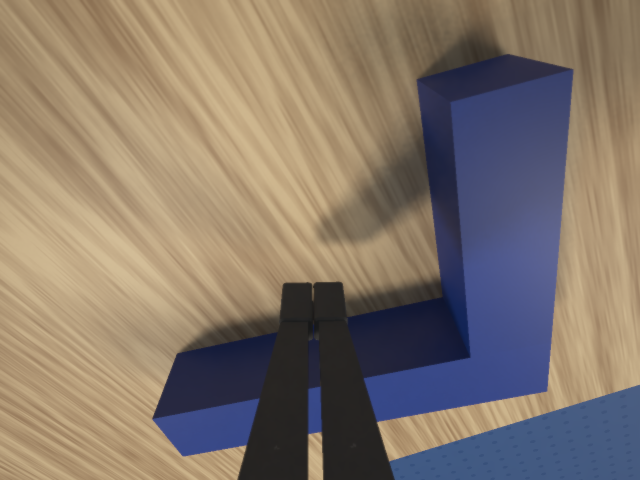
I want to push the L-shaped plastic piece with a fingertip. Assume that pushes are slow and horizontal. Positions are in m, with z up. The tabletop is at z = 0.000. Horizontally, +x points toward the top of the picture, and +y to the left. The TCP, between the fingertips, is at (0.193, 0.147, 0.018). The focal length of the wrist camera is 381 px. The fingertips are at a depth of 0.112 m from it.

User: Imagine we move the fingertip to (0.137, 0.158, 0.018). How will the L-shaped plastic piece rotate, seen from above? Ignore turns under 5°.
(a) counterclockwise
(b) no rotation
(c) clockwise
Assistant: a

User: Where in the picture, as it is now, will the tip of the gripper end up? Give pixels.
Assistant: (283, 410)

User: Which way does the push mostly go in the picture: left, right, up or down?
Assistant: down

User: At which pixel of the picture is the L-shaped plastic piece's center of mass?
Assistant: (389, 322)
